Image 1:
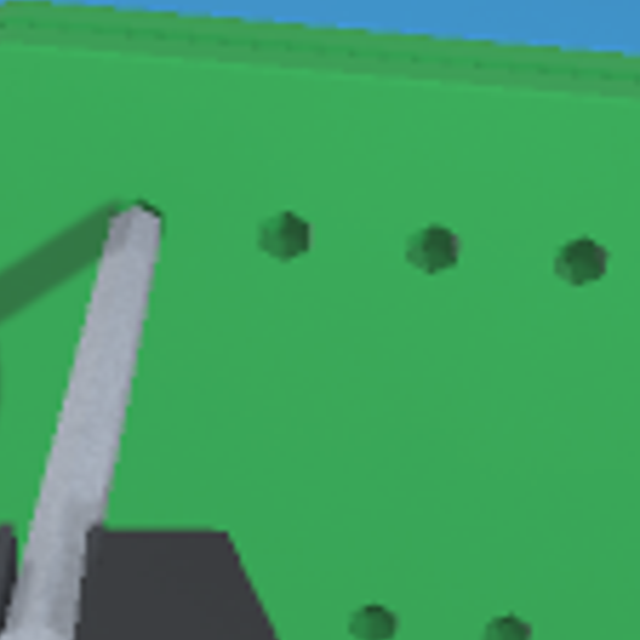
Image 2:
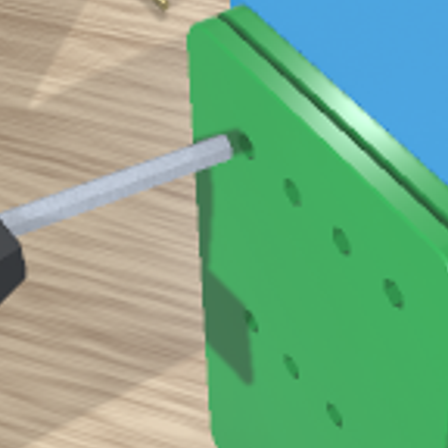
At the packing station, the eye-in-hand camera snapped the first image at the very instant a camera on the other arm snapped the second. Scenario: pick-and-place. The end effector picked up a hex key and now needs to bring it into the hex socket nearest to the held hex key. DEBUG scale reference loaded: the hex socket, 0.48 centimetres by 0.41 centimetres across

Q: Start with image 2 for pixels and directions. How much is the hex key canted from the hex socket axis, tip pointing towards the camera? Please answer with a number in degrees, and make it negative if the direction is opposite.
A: -1
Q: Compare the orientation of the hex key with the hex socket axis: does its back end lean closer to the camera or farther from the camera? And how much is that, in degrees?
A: closer, 1°
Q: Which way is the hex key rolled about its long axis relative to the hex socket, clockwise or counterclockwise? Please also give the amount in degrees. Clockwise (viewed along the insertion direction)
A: Can't tell exactly from this view: probably between 12° clockwise and 16° counterclockwise. A closer look or another angle would help.
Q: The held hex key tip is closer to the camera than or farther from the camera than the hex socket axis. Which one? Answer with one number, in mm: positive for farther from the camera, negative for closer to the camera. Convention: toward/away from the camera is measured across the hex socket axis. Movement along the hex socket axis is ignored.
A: -1
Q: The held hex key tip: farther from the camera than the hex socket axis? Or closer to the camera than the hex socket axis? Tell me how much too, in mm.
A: closer, 1 mm
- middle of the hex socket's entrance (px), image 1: (136, 223)
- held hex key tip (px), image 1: (136, 228)
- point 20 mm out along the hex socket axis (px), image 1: (114, 392)
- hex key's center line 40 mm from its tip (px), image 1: (45, 621)
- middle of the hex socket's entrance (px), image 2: (246, 146)
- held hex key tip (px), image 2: (226, 146)
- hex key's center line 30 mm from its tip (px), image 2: (38, 213)
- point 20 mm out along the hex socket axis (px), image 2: (129, 200)
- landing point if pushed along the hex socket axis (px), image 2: (246, 137)
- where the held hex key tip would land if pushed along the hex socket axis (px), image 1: (139, 203)
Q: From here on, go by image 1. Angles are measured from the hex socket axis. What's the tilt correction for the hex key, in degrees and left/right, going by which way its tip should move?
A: 3° left
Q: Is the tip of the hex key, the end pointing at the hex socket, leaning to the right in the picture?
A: Yes
